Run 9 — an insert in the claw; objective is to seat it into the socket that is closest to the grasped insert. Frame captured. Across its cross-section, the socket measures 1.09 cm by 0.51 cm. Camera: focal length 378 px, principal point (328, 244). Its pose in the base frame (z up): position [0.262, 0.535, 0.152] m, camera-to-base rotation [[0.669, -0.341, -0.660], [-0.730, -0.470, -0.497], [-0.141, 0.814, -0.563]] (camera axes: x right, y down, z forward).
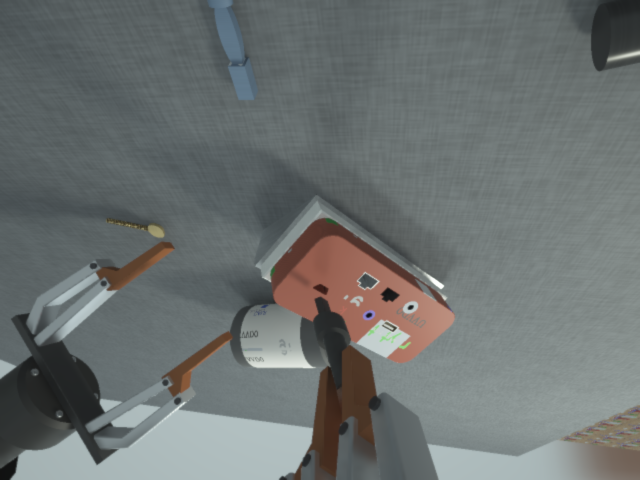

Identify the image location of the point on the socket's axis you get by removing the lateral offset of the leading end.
(324, 297)

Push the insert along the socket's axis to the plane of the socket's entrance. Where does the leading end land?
(319, 291)

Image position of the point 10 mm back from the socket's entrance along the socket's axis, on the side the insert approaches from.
(325, 299)

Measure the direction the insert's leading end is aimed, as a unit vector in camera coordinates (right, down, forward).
[-0.22, -0.53, 0.82]

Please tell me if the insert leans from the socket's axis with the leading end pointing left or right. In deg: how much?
0°

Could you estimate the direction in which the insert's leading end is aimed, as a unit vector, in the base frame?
[-0.51, 0.00, -0.86]

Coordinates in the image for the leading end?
(322, 300)

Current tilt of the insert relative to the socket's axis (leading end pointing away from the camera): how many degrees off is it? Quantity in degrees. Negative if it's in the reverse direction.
0

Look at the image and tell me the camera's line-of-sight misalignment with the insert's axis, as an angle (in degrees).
42°

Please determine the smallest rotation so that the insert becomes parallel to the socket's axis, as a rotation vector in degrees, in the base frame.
[0, 0, 0]

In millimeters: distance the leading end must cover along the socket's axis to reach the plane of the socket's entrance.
8 mm

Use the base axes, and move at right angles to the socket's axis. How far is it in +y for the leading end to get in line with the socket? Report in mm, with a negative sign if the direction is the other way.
0

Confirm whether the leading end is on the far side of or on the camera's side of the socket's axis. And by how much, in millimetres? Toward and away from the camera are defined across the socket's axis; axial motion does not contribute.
far side, 2 mm

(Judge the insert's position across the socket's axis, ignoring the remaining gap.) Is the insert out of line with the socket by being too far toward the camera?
No

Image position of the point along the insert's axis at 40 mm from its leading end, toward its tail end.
(338, 353)

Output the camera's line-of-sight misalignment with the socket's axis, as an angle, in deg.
41°
